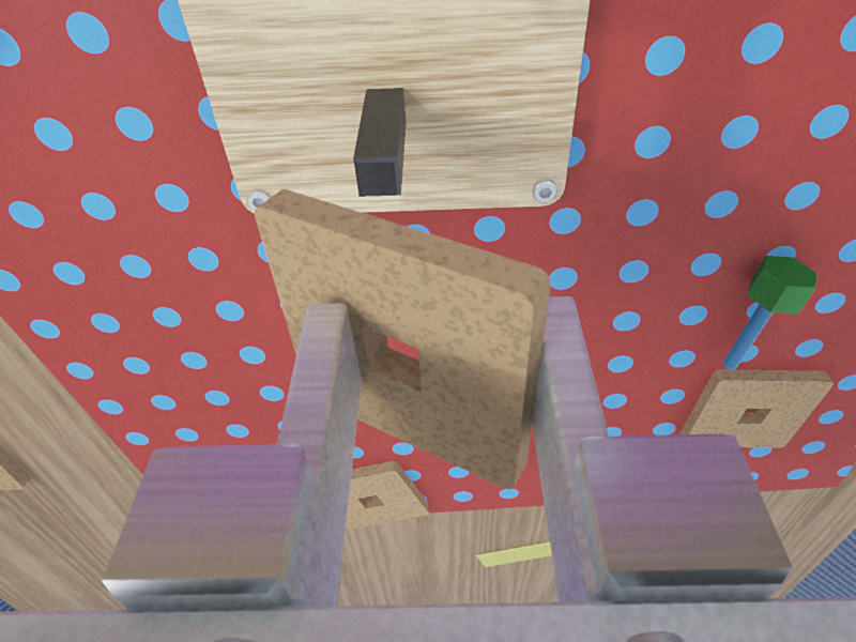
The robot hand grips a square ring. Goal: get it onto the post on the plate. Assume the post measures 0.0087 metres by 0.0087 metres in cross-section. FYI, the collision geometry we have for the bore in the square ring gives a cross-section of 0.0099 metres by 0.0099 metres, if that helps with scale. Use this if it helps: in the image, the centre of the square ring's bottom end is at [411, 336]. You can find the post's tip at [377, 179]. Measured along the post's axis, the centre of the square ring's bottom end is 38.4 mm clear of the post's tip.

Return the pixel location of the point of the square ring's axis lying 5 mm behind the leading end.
[394, 356]

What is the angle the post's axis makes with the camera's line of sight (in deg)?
31°

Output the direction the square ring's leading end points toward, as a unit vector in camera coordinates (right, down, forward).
[0.50, -0.62, 0.60]

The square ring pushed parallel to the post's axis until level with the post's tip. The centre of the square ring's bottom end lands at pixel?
[416, 203]

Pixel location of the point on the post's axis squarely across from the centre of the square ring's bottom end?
[361, 310]

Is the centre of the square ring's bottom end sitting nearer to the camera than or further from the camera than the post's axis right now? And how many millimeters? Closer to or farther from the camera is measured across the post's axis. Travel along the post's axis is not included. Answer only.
Further, 4.8 mm

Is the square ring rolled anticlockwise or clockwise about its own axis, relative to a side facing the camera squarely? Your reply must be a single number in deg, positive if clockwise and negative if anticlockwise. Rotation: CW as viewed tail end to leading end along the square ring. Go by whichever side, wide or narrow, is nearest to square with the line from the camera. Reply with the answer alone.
-30

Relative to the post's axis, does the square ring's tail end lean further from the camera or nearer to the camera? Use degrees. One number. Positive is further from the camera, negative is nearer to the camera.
5

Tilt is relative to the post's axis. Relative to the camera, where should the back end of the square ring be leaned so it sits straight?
Toward the camera
